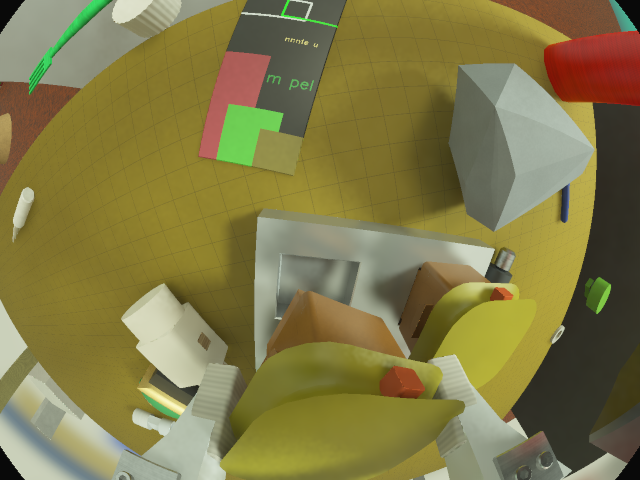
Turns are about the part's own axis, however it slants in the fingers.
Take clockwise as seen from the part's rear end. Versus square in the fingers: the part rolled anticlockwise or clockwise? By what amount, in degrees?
Clockwise, 30°
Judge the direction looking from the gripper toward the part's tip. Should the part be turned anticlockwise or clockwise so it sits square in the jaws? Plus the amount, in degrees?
Anticlockwise, 30°
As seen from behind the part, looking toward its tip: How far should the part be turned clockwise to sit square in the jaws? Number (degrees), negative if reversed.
-30
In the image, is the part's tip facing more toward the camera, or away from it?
Away
